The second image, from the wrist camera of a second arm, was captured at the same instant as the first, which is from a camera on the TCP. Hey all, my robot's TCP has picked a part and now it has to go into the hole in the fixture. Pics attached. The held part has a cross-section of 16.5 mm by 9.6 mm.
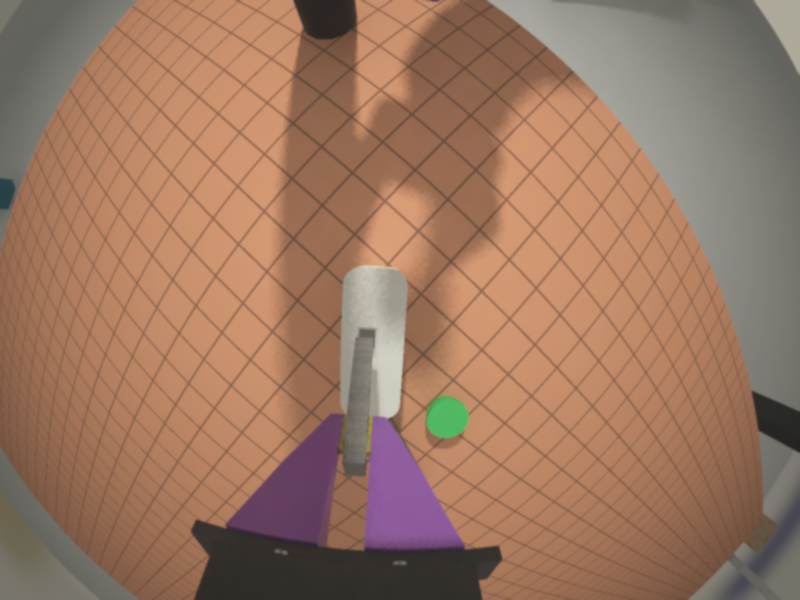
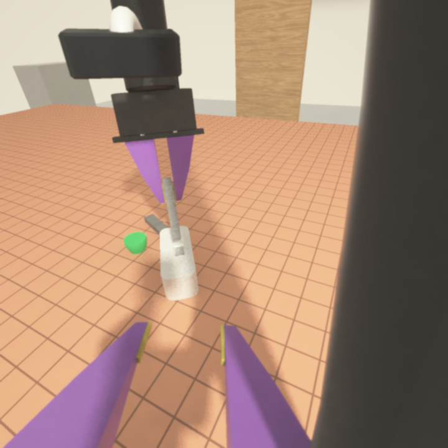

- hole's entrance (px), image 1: (366, 343)
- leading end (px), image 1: (364, 346)
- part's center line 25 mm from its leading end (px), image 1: (361, 382)
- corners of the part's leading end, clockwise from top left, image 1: (356, 336), (371, 337), (371, 355), (357, 355)
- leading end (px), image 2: (177, 239)
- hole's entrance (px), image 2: (179, 250)
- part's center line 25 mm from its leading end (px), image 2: (173, 218)
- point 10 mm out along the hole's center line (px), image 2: (178, 243)
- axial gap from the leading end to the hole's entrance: 19.9 mm
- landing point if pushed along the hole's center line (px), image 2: (179, 252)
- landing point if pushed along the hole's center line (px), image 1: (366, 337)
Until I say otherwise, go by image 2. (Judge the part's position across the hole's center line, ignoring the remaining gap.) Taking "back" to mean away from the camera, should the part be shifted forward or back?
back
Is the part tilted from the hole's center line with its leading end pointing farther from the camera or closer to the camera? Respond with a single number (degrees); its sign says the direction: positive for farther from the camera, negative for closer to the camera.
-32
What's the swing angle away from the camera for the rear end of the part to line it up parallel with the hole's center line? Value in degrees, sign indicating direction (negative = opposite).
-32
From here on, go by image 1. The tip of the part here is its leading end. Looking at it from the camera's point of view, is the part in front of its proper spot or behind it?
front
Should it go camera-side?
No.
